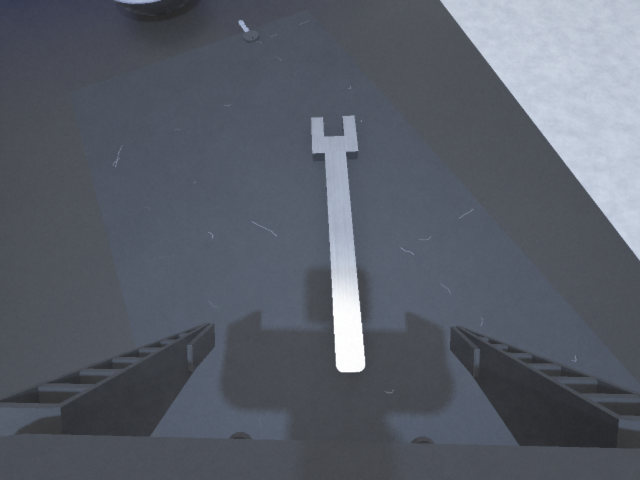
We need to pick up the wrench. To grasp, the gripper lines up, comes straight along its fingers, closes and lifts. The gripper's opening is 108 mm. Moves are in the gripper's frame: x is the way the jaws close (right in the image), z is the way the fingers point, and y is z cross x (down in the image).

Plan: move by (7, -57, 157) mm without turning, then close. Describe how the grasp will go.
It's held firmly, and lifts cleanly.

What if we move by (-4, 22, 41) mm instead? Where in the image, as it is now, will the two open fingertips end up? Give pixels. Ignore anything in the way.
(234, 343) and (415, 345)

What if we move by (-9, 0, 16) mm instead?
(209, 322) and (420, 325)

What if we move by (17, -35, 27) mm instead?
(263, 253) and (466, 254)

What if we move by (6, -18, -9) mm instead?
(220, 302) and (475, 304)

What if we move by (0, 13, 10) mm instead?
(223, 351) and (441, 354)

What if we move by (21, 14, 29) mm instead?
(271, 340) and (468, 342)

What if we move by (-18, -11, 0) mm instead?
(176, 310) and (410, 313)

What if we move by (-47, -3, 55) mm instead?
(174, 295) and (342, 297)
